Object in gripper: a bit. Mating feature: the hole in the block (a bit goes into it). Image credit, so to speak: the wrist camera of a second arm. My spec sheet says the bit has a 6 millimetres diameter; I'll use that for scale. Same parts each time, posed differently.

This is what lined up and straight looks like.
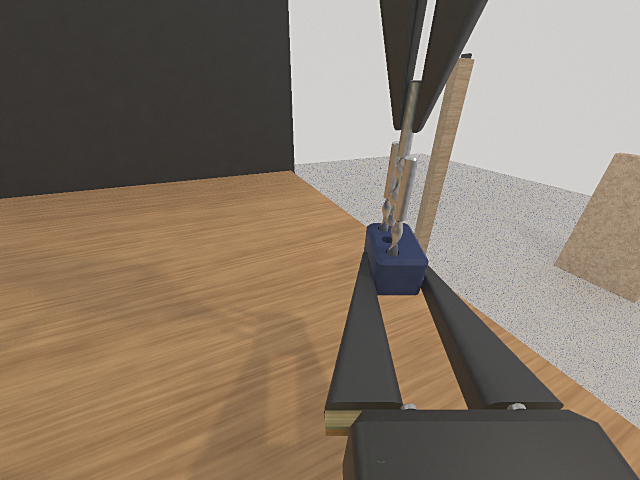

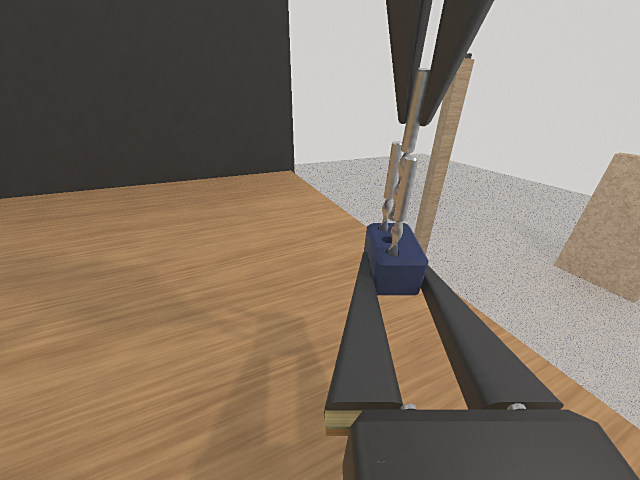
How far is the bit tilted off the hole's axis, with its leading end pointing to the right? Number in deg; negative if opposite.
-1.0
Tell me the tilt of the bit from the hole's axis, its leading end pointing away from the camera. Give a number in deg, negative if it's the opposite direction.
6.1
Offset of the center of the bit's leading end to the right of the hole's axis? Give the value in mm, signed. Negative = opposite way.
1
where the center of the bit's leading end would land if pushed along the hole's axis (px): [388, 241]

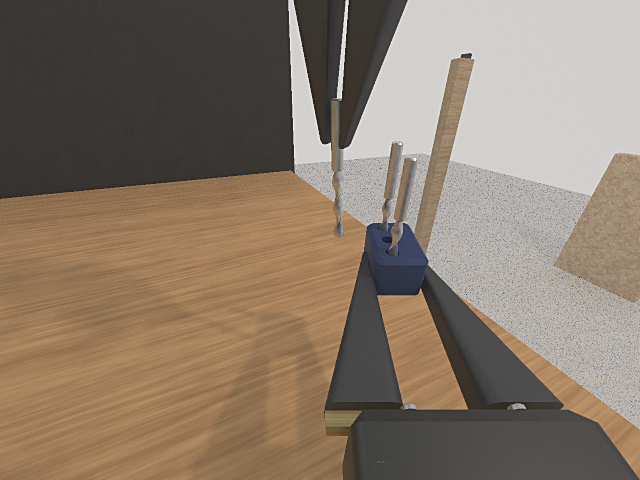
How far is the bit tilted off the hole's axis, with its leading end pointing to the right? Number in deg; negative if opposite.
3.1
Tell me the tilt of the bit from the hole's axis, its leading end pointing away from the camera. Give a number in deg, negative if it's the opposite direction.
-1.6
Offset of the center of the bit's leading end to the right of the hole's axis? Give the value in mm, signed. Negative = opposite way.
-29
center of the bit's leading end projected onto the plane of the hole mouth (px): [338, 241]

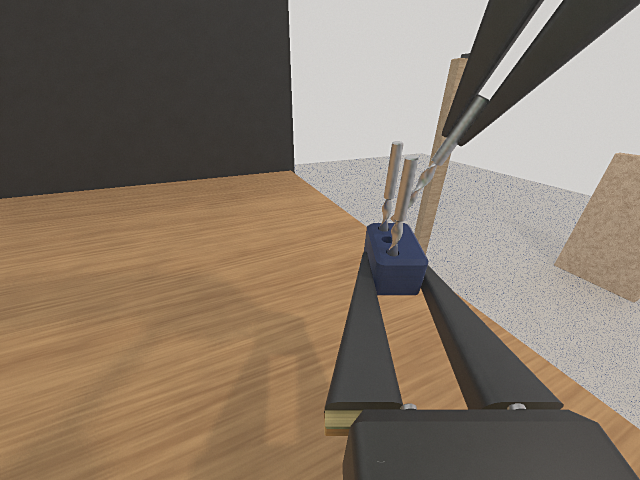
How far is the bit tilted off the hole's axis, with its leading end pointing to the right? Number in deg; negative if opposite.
-21.9
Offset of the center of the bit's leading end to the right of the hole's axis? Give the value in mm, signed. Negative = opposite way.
2
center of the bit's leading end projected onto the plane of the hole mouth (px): [391, 234]

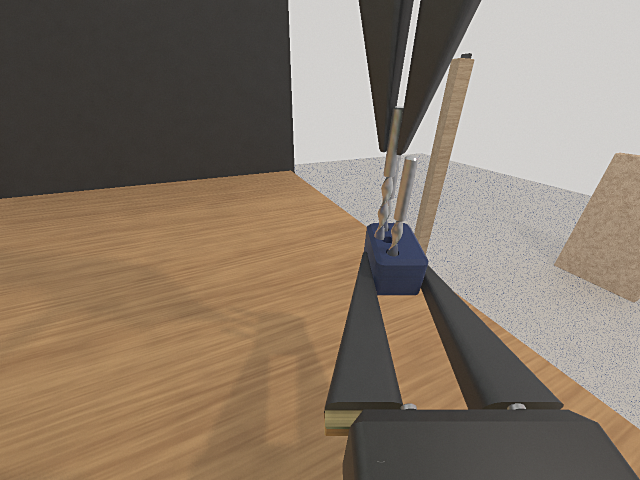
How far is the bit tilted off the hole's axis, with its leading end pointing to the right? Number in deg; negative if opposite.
0.0
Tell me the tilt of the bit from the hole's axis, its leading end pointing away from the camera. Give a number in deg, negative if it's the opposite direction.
0.0
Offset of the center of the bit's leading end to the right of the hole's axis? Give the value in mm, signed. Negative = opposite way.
-5
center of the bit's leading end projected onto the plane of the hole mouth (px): [379, 238]

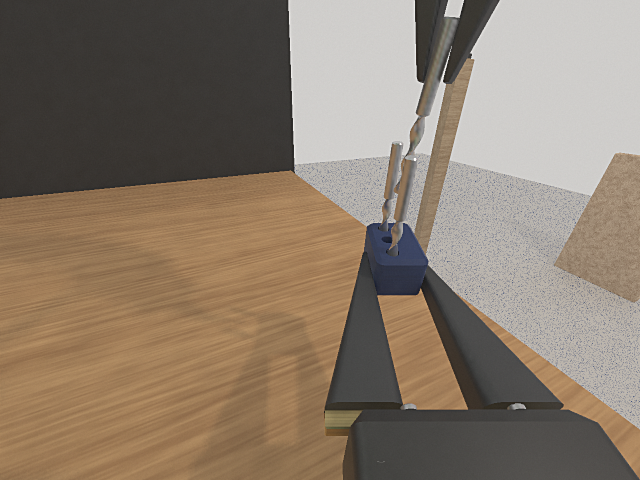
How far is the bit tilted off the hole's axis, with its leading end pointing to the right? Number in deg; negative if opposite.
-5.2
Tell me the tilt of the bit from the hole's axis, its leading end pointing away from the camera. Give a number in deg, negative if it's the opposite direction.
6.2
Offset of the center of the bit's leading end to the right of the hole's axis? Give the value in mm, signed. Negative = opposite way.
1
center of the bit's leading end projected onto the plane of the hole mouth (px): [389, 239]

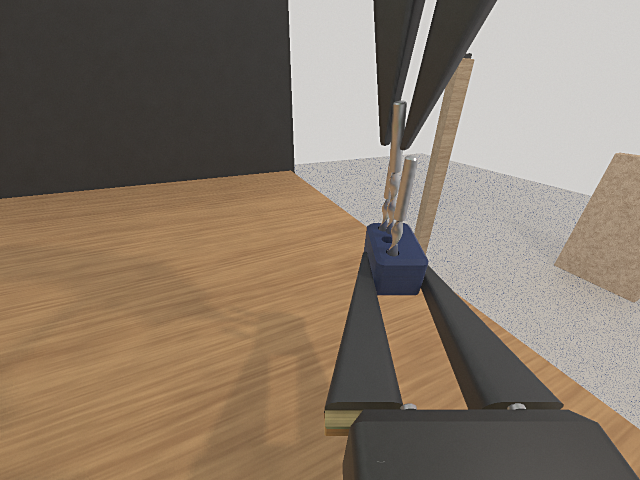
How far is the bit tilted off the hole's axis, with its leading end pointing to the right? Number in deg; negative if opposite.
5.1
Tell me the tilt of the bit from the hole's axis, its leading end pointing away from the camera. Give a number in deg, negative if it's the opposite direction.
3.9
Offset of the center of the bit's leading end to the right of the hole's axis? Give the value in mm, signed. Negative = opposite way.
1
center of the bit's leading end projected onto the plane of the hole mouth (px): [389, 237]
